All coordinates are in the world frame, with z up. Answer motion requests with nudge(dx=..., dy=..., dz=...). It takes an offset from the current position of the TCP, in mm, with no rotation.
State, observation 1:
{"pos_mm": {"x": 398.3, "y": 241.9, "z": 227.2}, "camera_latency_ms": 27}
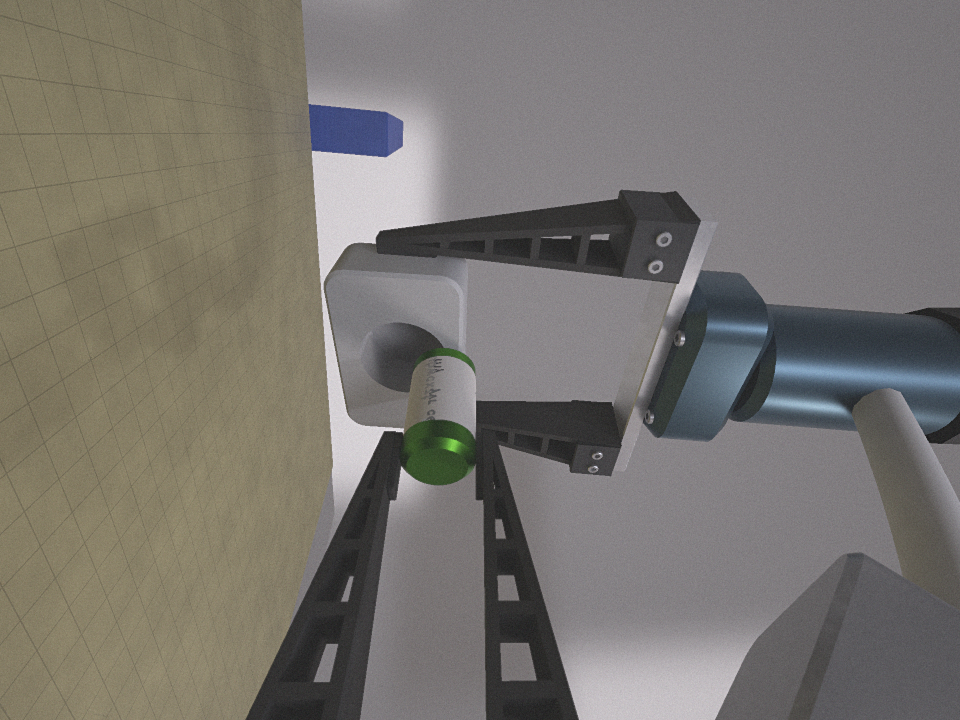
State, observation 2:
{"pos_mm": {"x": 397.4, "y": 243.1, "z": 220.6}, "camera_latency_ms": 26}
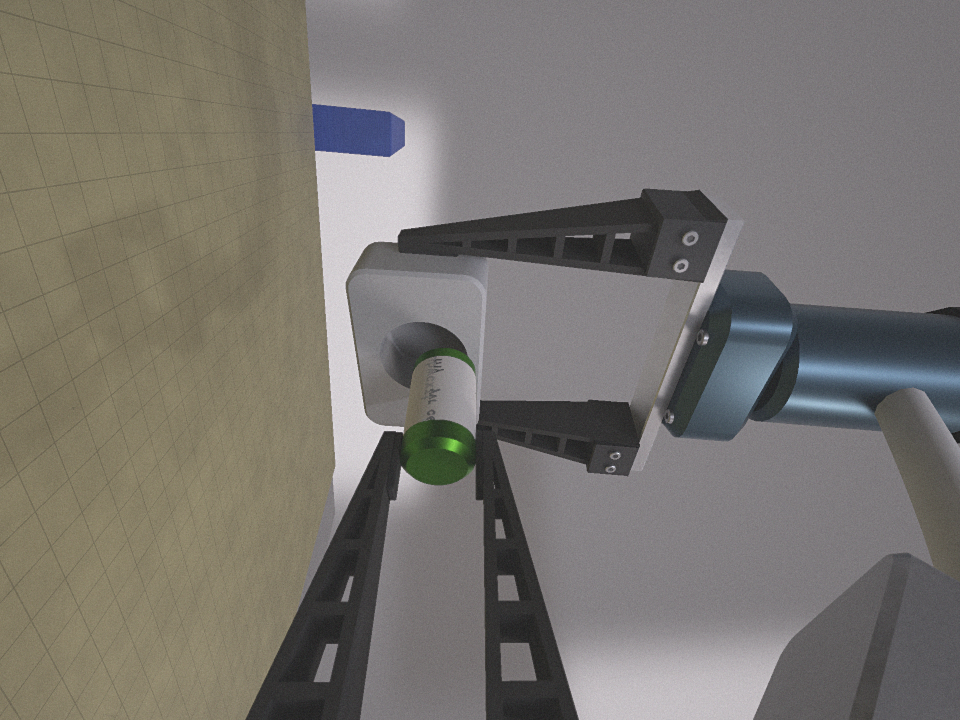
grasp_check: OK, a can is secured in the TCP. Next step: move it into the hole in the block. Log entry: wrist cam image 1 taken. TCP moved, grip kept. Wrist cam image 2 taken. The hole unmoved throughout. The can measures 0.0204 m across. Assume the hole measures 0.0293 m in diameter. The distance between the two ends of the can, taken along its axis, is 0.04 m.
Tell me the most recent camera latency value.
26 ms

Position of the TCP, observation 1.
{"x": 398.3, "y": 241.9, "z": 227.2}
